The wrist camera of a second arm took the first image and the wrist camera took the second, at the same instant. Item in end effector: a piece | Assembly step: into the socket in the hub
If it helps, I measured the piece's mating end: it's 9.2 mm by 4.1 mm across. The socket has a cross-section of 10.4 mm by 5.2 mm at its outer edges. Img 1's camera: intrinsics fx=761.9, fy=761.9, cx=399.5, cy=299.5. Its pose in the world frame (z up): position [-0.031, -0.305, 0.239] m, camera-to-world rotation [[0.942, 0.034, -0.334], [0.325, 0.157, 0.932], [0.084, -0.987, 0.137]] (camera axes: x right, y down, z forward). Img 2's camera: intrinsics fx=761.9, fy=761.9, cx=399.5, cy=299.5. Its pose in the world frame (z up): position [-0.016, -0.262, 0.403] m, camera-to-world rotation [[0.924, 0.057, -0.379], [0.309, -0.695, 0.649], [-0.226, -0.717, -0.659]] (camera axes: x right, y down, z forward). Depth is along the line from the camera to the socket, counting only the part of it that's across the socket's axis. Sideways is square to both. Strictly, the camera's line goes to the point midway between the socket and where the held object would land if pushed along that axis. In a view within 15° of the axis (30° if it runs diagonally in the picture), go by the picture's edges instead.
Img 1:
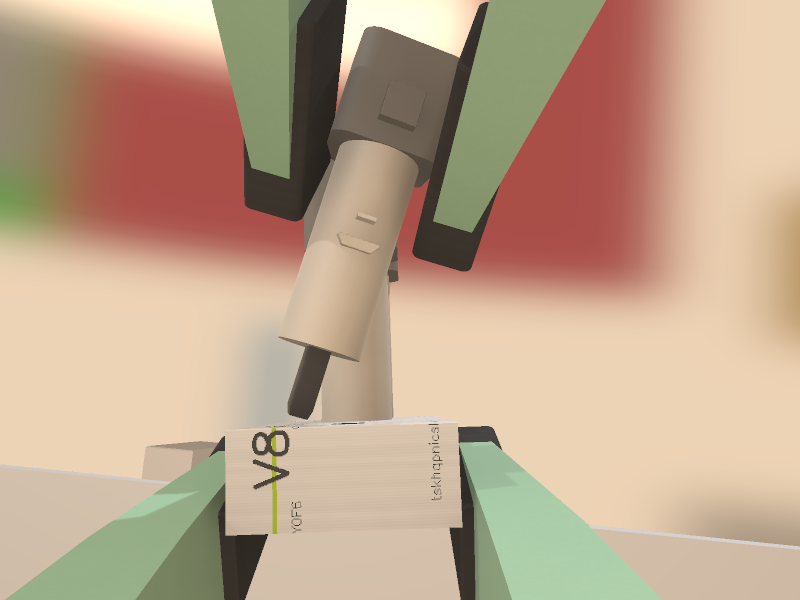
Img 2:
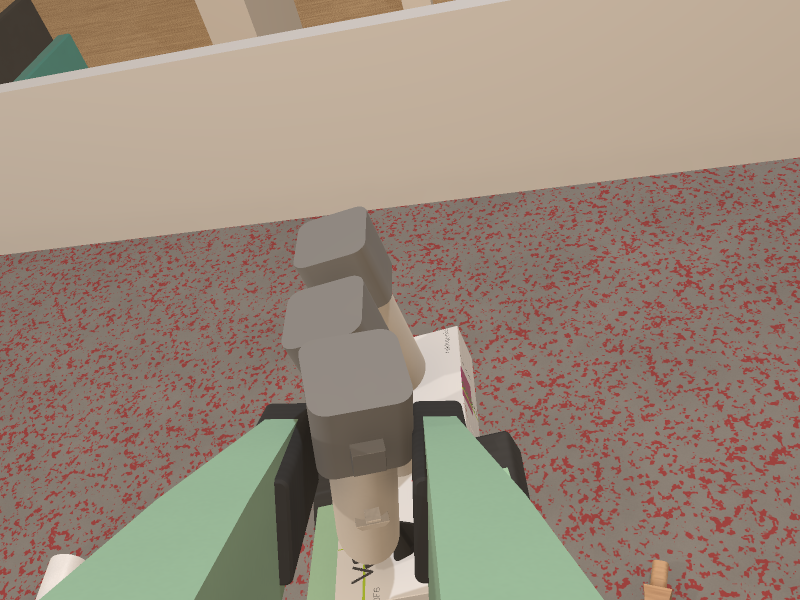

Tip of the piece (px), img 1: (297, 416)
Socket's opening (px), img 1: (348, 423)
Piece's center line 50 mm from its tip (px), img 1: (382, 148)
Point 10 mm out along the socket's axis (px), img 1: (346, 366)
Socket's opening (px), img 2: (404, 539)
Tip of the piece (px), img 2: (370, 553)
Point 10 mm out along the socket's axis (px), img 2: (390, 518)
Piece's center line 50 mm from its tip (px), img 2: (359, 426)
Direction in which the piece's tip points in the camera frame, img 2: [0.02, 0.74, 0.67]
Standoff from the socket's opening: 1.6 mm
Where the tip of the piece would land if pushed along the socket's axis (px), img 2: (372, 556)
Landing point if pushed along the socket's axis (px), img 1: (297, 425)
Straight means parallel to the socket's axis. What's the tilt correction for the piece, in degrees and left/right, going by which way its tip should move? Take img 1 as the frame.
19° right
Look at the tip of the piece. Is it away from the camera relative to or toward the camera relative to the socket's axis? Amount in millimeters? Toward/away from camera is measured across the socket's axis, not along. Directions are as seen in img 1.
Toward, 2.2 mm
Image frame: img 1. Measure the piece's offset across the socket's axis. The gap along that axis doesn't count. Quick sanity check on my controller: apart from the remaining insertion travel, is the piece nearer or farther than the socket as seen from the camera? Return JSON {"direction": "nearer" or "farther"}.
{"direction": "nearer"}
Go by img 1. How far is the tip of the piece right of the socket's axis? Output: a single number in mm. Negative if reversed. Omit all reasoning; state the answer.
-8.7
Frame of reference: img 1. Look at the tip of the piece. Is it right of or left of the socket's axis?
Left
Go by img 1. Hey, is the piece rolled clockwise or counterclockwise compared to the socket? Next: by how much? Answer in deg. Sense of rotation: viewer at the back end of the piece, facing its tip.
Counterclockwise, 12 deg
